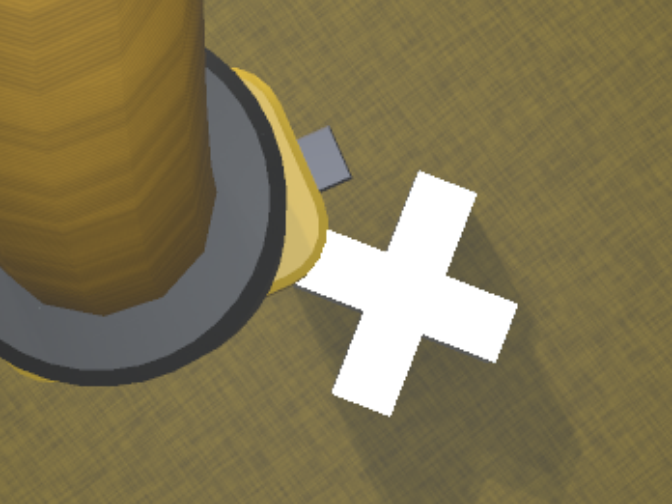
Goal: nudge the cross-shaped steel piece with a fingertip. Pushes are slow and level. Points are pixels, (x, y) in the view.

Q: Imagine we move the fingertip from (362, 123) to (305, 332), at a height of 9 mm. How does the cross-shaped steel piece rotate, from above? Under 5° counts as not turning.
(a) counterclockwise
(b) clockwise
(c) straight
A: a
